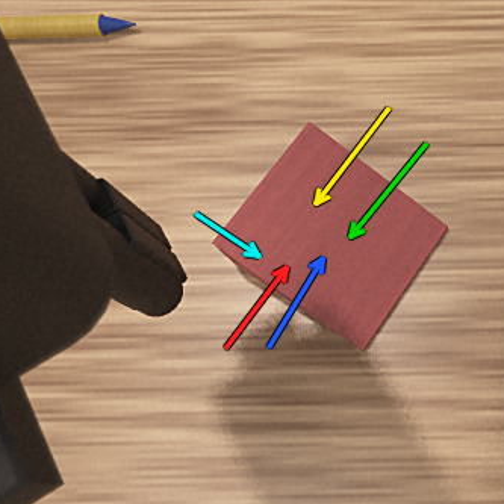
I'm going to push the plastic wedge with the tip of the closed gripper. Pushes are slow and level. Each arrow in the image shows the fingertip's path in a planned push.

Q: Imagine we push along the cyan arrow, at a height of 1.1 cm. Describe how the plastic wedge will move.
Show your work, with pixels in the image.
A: The push goes from (196, 214) to (258, 255).
In the image, it goes mostly right.
The center of mass is at (320, 227).
The push's line passes below the center of mass.
Pushing right, below the center of mass, turns it counterclockwise.
Answer: It slides, and turns counterclockwise by about 30° (seen from above).
